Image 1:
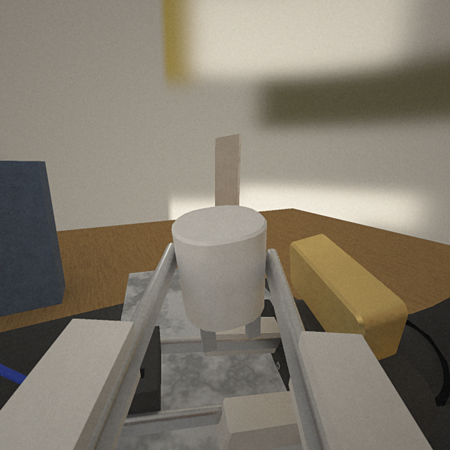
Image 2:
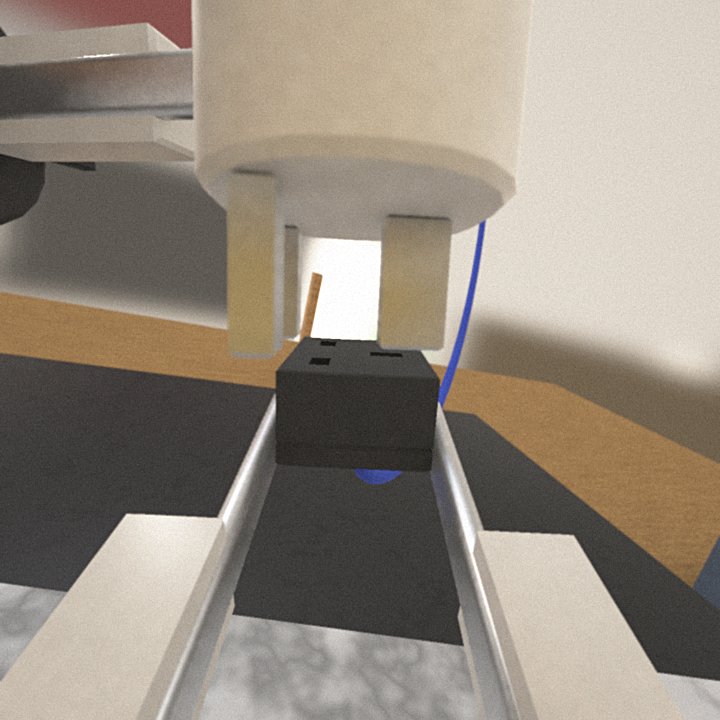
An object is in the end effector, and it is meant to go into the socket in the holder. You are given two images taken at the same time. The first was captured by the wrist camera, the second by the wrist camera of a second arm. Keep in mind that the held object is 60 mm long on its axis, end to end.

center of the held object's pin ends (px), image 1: (225, 326)
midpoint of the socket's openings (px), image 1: (114, 359)
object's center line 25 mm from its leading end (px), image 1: (223, 288)
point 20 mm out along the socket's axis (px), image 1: (108, 330)
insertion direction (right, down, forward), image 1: [-0.06, 0.91, 0.41]
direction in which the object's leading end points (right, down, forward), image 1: [0.05, 0.90, 0.44]
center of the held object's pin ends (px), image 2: (350, 346)
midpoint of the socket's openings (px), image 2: (359, 353)
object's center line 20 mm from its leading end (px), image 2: (356, 181)
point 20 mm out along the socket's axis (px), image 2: (362, 278)
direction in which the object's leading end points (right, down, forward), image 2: [-0.04, 0.99, 0.13]
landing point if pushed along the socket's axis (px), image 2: (346, 443)
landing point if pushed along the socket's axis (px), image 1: (224, 344)
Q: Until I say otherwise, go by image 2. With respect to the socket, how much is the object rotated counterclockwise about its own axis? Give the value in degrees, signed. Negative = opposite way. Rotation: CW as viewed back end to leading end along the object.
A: +4
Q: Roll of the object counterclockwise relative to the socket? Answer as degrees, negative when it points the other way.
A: +4
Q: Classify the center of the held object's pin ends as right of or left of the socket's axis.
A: left
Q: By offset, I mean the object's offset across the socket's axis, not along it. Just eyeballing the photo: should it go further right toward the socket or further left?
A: It should go further right.
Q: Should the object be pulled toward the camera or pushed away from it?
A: pushed
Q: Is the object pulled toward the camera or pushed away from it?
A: pulled
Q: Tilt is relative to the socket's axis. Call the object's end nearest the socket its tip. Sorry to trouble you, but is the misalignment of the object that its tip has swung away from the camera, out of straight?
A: No
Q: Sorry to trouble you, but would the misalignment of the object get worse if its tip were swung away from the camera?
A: No
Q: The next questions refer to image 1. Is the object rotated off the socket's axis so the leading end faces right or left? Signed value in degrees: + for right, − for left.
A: +6
